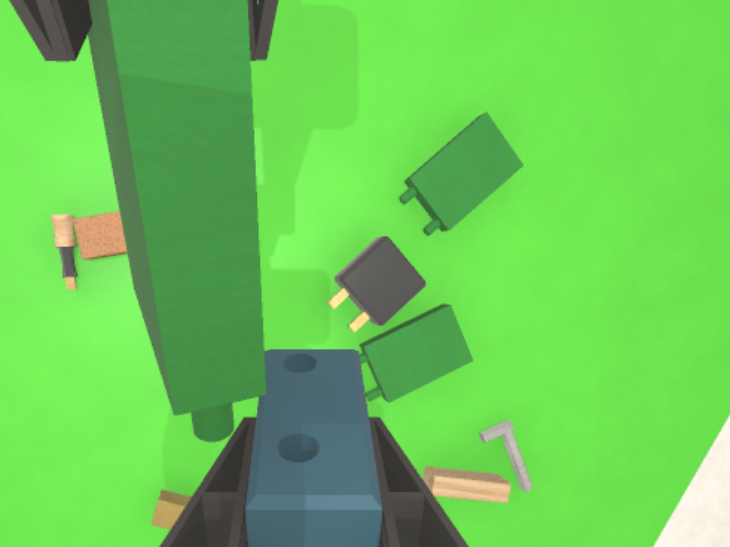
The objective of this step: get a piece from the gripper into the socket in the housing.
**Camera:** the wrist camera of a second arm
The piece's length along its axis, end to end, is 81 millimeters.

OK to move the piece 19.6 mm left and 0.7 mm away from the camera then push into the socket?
Not yet. That move goes the wrong way. Roll the piece 22° clockwise, as seen from its back end. Move the piece 19.6 mm right and 0.7 mm away from the camera. Then slide it straight in.

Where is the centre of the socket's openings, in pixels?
[299, 400]

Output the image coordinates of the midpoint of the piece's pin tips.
[196, 386]

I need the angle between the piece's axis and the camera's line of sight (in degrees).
55°

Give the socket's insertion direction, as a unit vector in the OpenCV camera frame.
[0.00, 0.84, 0.54]

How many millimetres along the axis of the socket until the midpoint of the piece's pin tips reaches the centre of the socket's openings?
5.6 mm

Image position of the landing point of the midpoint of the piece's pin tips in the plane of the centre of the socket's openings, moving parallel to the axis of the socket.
[199, 410]
